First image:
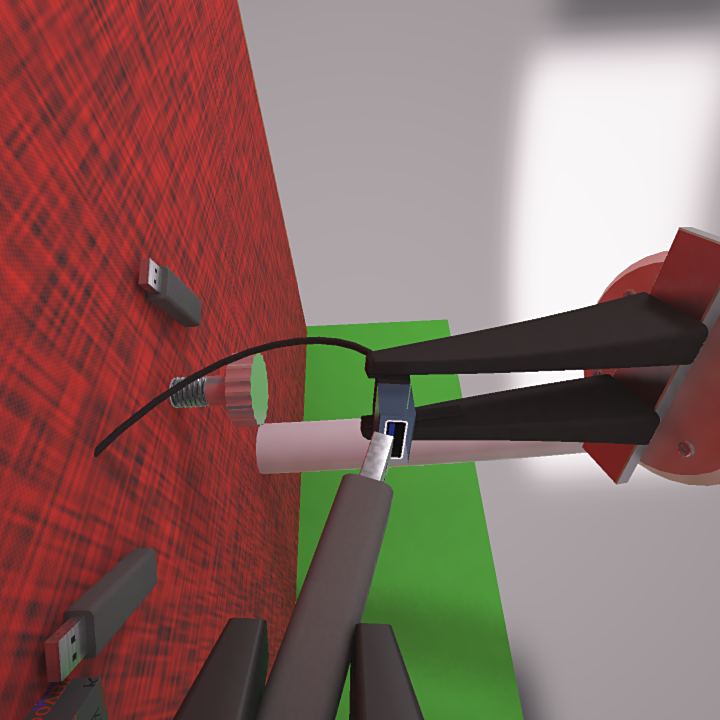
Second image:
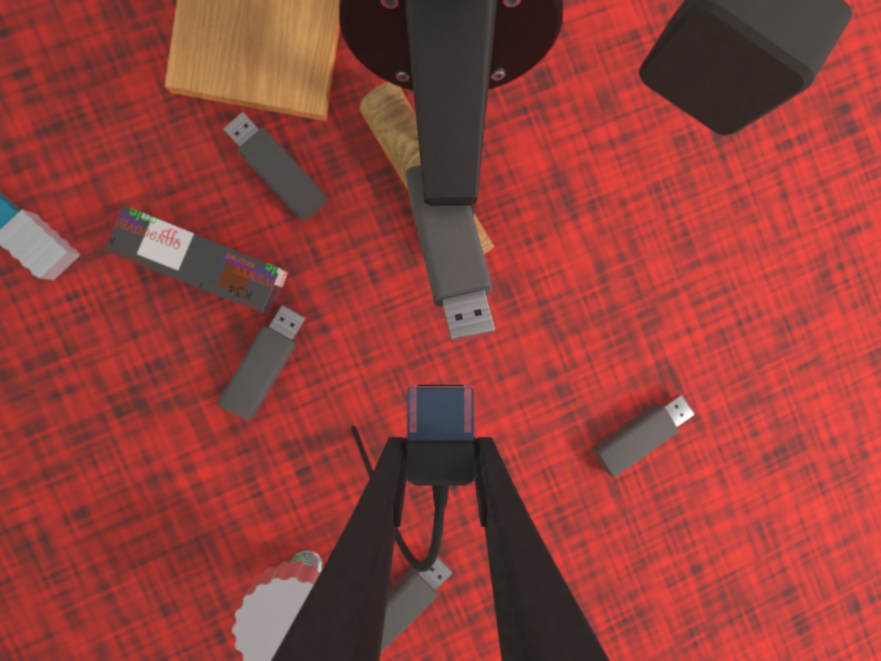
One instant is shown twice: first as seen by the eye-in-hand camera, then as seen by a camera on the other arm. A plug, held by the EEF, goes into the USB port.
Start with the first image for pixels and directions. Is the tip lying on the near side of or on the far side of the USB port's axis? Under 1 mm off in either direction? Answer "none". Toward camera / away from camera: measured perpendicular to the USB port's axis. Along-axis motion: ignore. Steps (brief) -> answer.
The first image: tip at x=381, y=449, USB port at x=394, y=440
The second image: tip at x=473, y=336, USB port at x=440, y=385
Let g be the gap along the axis, d the offset away from the first image's camera, and s the offset to the right in the first image
s ≈ -3.1 mm
In the first image it looks 1.7 mm out along the axis: 0.68 g + 0.73 d + 0.01 s = 1.7
In the second image it looks 13.1 mm out along the axis: 0.99 g - 0.02 d - 0.11 s = 13.1
Solving: g = 12.7 mm, d = -9.5 mm
Final answer: near side

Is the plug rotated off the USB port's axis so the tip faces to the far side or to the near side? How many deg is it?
10° to the near side
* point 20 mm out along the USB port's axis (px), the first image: x=400, y=503
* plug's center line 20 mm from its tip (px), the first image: x=355, y=534
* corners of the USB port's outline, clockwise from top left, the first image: x=387, y=421, x=406, y=422, x=400, y=457, x=383, y=456
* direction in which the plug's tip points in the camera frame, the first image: [0.29, -0.67, 0.69]
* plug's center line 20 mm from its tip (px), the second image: x=456, y=270
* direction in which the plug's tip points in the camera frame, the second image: [0.21, 0.93, -0.28]
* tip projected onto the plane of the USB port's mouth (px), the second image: x=473, y=383
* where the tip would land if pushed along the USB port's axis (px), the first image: x=379, y=412
